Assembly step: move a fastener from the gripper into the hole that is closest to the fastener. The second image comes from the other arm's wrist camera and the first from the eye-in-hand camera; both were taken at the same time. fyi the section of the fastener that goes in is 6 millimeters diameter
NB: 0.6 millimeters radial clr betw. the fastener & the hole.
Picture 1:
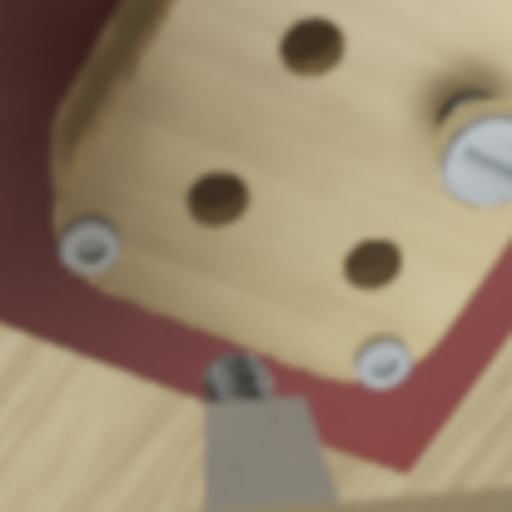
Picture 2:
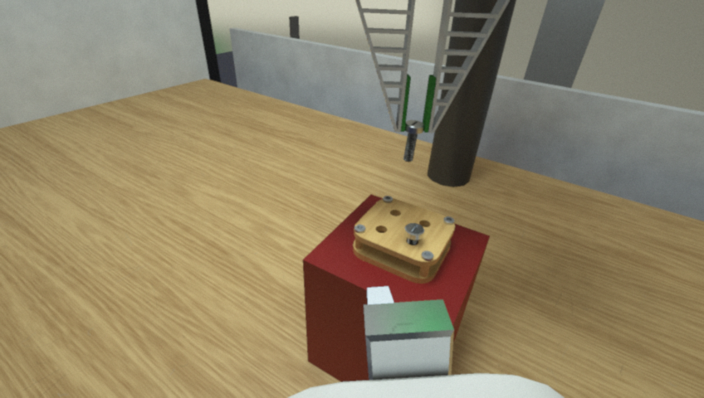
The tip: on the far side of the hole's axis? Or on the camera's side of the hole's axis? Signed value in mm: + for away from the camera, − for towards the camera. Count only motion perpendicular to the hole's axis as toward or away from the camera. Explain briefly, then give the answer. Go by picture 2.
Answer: Picture 2: tip at (407, 159), hole at (395, 212)
Picture 1: tip at (235, 377), hole at (218, 199)
Let g be the gap along the axis, d the offset away from picture 2's camera, and s the offset to the right in picture 2
s ≈ 3.1 mm
In picture 2 it looks 33.1 mm out along the axis: 0.81 g + 0.58 d = 33.1
In picture 1 it looks -2.5 mm across the axis (right is positive): -0.93 d + 0.38 s = -2.5
Solving: g = 38.0 mm, d = 4.0 mm
So: 4.0

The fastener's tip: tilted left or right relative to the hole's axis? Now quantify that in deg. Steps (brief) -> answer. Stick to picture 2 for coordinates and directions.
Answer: Tip at (407, 159)
20 mm back along its center line: (413, 129)
If it were straight, that would be at (412, 129)
The difference has a component of 1.2 px right
At about 1.75 px/mm, that's 1.2 / 1.75 = 0.7 mm
Its tail end leans asin(0.7 / 20) = 2° that way, so its tip points left
So: 2 degrees left

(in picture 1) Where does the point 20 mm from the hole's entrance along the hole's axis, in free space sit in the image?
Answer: (244, 299)

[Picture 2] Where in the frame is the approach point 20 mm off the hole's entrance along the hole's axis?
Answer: (398, 187)

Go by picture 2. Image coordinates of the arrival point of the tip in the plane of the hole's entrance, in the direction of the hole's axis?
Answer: (400, 210)

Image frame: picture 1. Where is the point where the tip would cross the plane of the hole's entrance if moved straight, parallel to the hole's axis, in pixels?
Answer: (187, 172)

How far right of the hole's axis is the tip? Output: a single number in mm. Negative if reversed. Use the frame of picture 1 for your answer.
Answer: -2.6
